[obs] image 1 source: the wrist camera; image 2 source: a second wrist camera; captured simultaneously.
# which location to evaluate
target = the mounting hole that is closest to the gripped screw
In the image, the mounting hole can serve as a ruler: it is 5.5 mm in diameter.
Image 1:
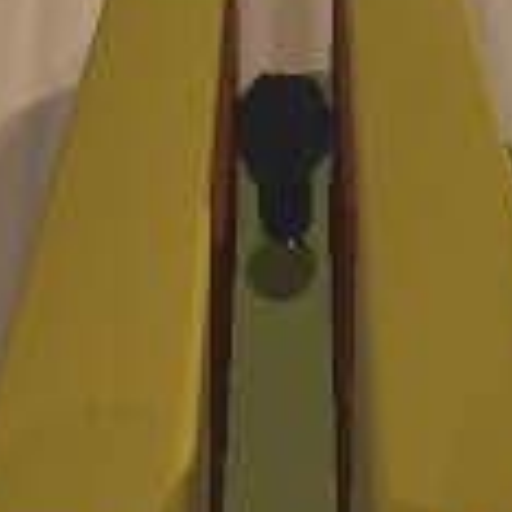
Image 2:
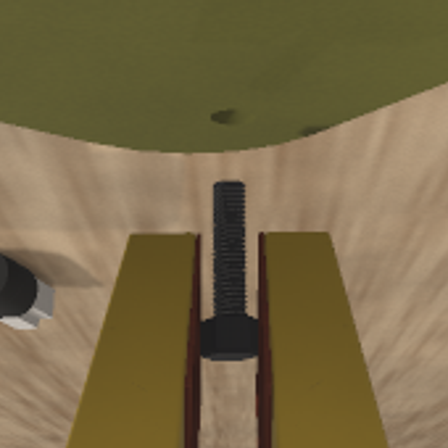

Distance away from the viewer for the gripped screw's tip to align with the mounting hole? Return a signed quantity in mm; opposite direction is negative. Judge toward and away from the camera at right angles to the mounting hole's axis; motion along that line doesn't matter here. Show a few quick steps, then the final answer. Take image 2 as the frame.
Image 2: tip at (228, 184), mounting hole at (233, 117)
Image 1: tip at (286, 219), mounting hole at (280, 265)
Let g be the gap along the axis, d the offset away from image 2's camera, and s the offset to the right in image 2
s ≈ -0.4 mm
In image 2 it looks 7.9 mm out along the axis: 0.94 g + 0.33 d = 7.9
In image 1 it looks 3.1 mm out along the axis: 0.32 g + 0.95 d = 3.1
Solving: g = 8.2 mm, d = 0.5 mm
=> -0.5
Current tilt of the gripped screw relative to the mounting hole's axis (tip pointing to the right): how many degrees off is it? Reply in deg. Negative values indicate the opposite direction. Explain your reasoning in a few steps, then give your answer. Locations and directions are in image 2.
Tip at (228, 184)
10 mm back along its center line: (229, 269)
If it were straight, that would be at (227, 270)
The difference has a component of 1.8 px to the right
At about 8.8 px/mm, that's 1.8 / 8.8 = 0.2 mm
Its rear end leans asin(0.2 / 10) = 1° that way, so its tip points to the left
=> -1
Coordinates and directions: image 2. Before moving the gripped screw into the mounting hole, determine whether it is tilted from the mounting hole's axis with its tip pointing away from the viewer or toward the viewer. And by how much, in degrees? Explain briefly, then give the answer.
If it were straight, the gripped screw would be seen about 74° from end-on
It's seen about 73° from end-on
Its rear end leans 74 - 73 = 1° toward the viewer, so its tip points away from the viewer
=> 1 degree away
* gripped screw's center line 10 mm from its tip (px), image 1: (284, 169)
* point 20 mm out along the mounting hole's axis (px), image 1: (281, 165)
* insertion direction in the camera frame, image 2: [-0.02, -0.89, 0.45]
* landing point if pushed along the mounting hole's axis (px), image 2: (229, 118)
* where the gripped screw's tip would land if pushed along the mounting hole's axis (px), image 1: (285, 258)
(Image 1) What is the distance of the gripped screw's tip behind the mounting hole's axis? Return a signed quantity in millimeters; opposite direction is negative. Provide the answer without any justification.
0.5
